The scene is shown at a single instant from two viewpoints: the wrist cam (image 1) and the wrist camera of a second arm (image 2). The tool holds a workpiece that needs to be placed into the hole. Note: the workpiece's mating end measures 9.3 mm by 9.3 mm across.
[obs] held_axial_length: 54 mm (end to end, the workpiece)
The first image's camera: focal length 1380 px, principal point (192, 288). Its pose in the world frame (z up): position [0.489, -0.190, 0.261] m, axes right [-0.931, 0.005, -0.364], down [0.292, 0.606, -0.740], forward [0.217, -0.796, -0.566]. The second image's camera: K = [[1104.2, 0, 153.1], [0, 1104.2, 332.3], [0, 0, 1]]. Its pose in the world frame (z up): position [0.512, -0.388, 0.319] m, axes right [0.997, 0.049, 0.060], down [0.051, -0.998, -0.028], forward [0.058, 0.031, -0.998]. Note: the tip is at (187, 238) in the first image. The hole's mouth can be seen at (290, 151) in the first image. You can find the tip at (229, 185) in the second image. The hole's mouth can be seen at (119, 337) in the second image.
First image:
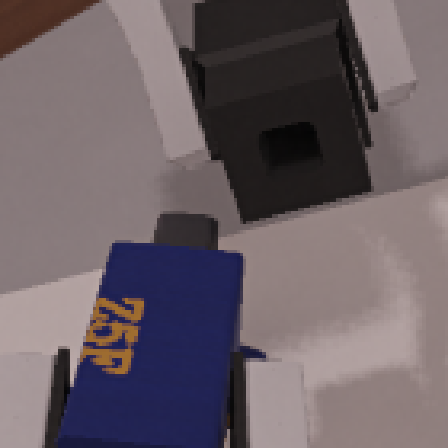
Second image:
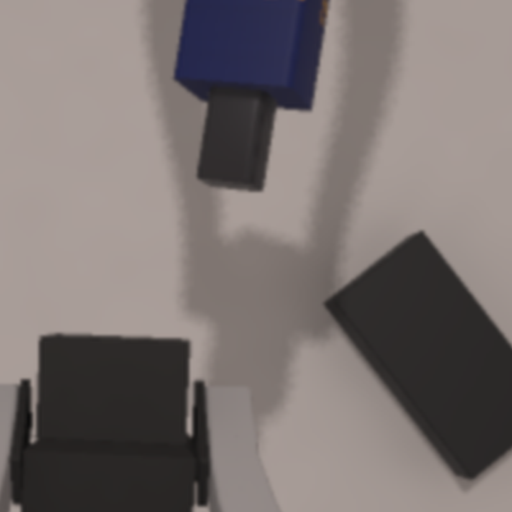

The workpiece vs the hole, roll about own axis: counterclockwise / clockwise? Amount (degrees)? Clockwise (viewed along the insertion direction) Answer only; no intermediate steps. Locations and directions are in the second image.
Clockwise, 18.3 degrees
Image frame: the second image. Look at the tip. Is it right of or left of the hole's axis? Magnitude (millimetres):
Right, 16.4 mm
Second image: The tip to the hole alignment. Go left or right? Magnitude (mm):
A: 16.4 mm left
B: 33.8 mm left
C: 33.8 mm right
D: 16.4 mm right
A
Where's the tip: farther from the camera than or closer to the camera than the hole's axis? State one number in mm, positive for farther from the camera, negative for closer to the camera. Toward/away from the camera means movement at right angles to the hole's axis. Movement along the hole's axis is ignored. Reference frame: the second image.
-3.6
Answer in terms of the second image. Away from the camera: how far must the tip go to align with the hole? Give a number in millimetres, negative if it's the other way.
3.6
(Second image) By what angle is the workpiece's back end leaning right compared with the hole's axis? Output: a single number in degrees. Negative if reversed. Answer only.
6.5
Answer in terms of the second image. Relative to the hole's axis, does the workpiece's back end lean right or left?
Right
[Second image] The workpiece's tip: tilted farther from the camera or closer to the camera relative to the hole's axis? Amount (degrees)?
0.0 degrees
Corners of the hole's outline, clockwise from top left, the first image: (254, 133), (312, 118), (326, 168), (269, 182)
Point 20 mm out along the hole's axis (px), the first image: (298, 214)
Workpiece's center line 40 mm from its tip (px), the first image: (151, 414)
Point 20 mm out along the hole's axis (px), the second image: (124, 212)
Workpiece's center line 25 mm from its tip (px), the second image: (255, 26)
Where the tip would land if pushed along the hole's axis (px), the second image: (223, 342)
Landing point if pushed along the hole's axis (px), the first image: (188, 158)
